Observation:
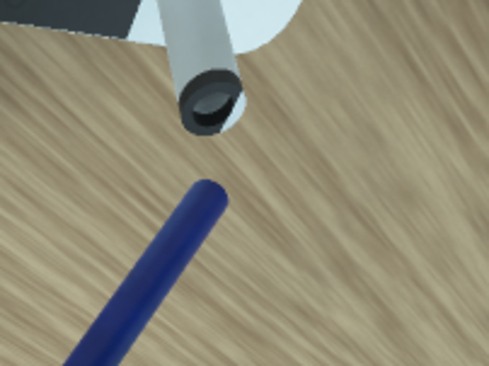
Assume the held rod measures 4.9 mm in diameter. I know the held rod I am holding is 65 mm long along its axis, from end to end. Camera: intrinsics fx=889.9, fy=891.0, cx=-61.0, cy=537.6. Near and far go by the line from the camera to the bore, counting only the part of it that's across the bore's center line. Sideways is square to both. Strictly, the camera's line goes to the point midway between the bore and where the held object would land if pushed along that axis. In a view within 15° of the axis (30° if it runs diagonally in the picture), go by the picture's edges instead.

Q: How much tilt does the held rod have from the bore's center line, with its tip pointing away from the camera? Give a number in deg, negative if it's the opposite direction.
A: +17
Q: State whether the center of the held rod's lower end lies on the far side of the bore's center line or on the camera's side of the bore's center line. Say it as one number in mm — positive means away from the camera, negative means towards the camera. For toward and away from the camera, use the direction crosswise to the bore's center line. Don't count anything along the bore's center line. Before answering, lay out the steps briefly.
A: Tip at [210, 195], bore at [213, 109]
Gap along the axis ≈ 18.9 mm
Pushed straight in, it lands at [186, 83]
Its miss has a component of 34.8 px towards the camera
Scale that way ≈ 6.35 px/mm
Offset = 34.8 / 6.35 = 5.5 mm
Final answer: -5.5
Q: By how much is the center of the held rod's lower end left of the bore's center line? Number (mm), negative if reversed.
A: +2.4
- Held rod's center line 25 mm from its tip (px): [108, 340]
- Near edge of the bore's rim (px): [209, 94]
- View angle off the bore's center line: 42°
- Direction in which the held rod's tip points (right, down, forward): [0.54, -0.75, 0.37]
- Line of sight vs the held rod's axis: 42°
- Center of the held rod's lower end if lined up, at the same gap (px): [238, 220]
